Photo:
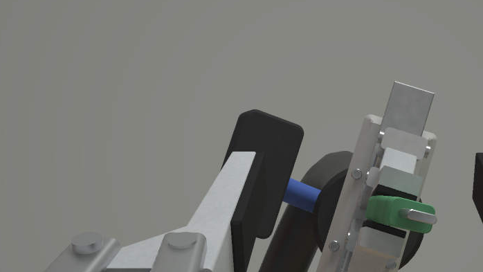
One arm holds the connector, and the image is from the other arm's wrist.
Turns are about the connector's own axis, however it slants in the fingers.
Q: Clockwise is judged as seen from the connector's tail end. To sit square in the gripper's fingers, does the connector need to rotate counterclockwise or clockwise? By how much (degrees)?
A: Counterclockwise, 4°
